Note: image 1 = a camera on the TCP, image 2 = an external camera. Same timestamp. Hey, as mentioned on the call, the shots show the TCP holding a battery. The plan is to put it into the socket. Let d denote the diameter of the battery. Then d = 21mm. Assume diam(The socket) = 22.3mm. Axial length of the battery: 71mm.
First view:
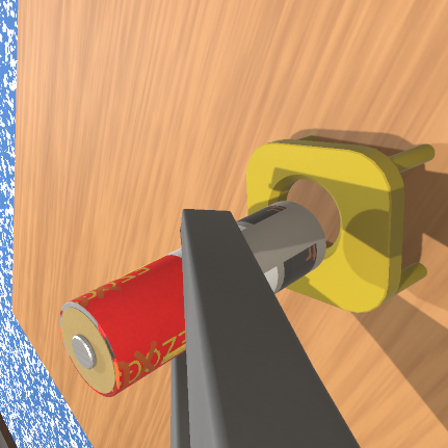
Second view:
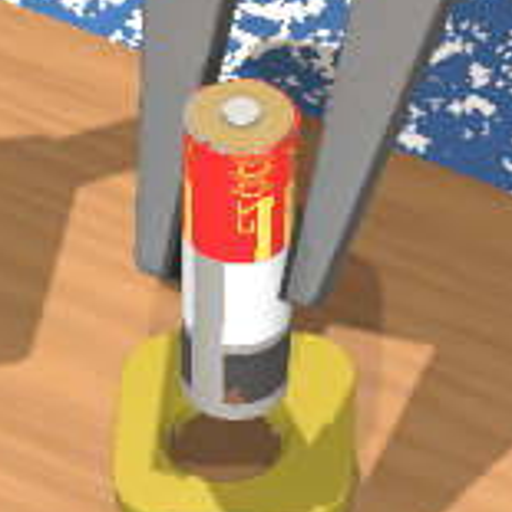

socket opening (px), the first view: [302, 217]
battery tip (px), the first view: [292, 236]
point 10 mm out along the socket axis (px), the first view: [279, 227]
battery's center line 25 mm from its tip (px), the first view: [232, 269]
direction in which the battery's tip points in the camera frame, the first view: [0.78, -0.31, 0.55]
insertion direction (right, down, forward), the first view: [0.82, -0.27, 0.51]
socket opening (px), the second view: [225, 430]
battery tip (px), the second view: [234, 381]
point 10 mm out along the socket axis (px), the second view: [224, 398]
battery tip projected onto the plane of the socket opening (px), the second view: [235, 414]
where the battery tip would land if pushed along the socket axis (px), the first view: [315, 226]

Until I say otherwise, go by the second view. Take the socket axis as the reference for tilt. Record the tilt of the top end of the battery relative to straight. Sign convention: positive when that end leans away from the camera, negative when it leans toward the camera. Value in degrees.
4°

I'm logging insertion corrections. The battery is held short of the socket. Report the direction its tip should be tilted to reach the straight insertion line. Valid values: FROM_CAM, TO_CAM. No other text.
FROM_CAM

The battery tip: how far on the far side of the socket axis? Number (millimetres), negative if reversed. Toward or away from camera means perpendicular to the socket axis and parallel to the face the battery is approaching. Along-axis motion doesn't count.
4.2

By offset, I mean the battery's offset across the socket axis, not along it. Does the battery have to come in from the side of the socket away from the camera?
Yes

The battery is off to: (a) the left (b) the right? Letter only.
b

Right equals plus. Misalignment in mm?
2.1 mm

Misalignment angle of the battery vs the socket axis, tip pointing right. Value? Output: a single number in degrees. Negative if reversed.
-2

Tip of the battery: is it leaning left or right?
Left.

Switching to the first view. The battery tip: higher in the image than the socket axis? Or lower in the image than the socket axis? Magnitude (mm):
3.8 mm lower

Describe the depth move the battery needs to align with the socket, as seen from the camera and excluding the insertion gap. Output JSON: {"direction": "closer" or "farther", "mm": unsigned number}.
{"direction": "farther", "mm": 2.8}

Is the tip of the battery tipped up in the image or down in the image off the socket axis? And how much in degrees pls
4° up

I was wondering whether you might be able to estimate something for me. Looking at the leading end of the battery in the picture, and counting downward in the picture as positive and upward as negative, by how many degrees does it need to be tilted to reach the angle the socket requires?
+4°
